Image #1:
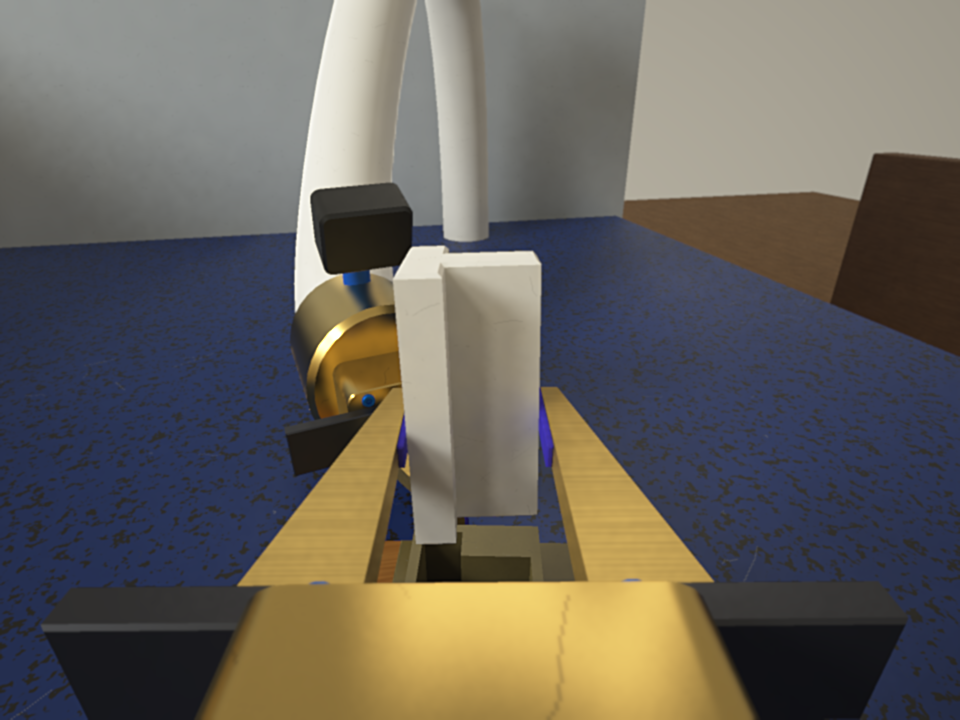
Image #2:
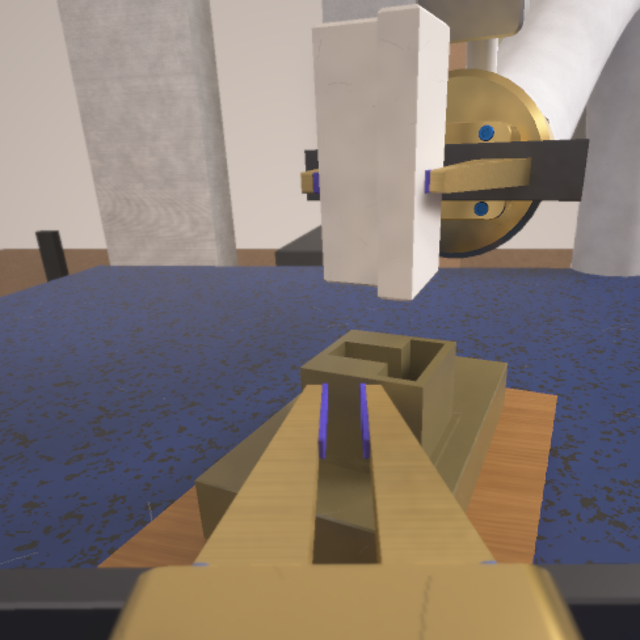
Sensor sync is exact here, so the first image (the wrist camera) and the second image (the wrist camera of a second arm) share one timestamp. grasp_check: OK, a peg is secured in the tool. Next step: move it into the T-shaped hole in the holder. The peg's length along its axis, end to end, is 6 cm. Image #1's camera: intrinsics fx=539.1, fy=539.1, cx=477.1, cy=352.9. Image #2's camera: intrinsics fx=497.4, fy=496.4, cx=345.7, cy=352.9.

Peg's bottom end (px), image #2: (377, 282)
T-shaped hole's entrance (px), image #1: (474, 573)
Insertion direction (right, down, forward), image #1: [0.00, 0.90, 0.43]
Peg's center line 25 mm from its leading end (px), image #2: (376, 185)
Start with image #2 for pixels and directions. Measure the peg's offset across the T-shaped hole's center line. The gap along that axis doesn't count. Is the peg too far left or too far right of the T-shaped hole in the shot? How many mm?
Left, 1.3 mm
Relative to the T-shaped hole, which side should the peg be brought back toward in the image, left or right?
Right
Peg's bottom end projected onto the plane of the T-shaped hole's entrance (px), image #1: (478, 570)
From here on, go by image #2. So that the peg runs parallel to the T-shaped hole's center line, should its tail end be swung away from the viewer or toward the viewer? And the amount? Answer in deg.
3.7° away
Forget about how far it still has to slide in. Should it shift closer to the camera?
No
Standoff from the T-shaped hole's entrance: 21.1 mm
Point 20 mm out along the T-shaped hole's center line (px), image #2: (382, 285)
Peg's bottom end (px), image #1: (478, 505)
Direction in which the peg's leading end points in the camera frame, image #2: [0.03, 0.91, 0.42]
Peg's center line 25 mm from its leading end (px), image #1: (475, 412)
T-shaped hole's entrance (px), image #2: (382, 354)
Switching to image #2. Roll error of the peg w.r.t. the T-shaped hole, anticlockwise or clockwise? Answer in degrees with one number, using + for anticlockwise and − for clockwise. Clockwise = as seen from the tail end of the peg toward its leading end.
2.0
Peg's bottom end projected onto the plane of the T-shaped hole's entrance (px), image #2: (377, 354)
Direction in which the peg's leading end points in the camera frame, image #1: [0.03, 0.93, 0.37]
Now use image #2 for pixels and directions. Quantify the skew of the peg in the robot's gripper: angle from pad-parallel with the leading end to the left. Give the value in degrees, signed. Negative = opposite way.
1.4
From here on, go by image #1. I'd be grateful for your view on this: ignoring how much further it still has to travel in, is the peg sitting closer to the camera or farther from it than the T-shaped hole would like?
farther
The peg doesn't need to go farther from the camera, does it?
No, it doesn't.
